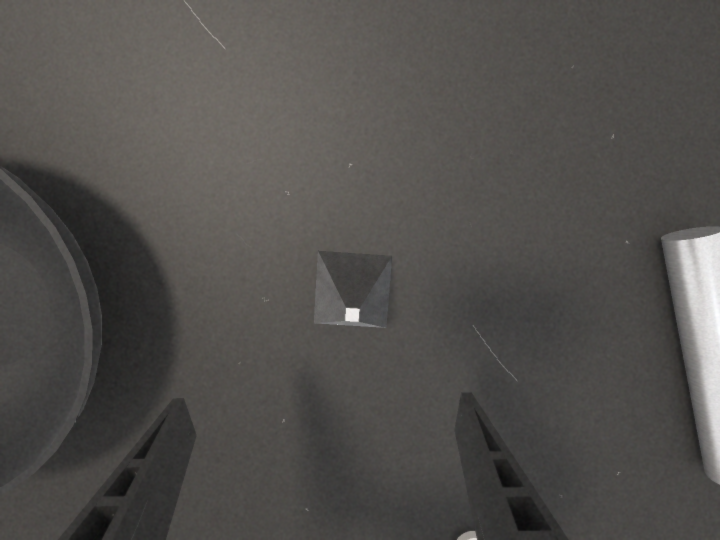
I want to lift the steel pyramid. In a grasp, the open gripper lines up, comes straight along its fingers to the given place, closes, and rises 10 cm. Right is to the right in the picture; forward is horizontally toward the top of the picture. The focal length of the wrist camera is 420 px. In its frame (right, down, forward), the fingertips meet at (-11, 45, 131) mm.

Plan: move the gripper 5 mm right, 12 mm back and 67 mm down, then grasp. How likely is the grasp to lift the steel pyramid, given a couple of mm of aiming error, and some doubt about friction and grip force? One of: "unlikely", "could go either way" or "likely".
unlikely
